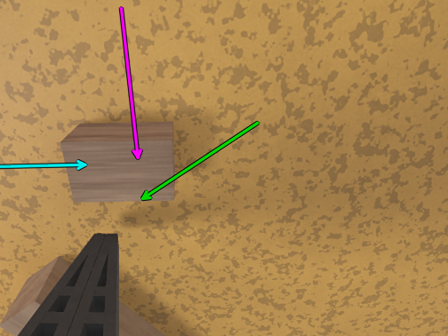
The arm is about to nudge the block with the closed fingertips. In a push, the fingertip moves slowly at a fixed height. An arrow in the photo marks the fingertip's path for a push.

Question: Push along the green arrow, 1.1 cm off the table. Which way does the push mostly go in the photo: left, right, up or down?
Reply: left

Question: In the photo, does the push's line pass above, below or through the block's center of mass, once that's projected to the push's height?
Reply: Below it

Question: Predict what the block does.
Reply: It slides, and turns clockwise by about 35° (seen from above).
